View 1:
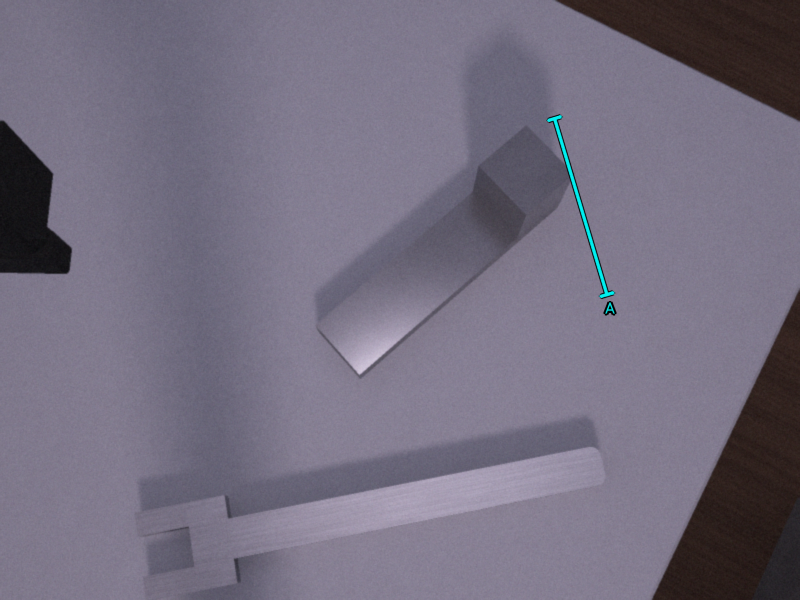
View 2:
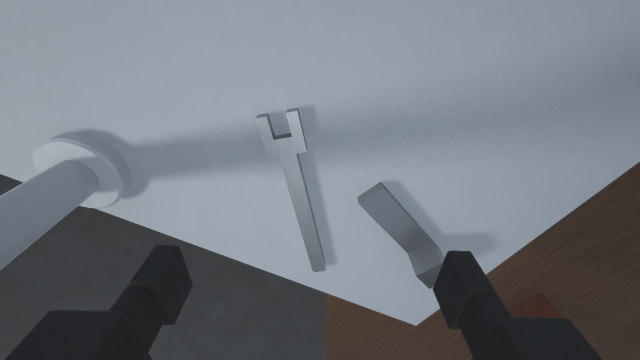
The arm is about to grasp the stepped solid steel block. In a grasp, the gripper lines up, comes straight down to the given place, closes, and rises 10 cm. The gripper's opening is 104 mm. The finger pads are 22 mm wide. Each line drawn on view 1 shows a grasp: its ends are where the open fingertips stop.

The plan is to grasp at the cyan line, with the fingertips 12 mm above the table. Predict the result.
It slips out as the fingers close.
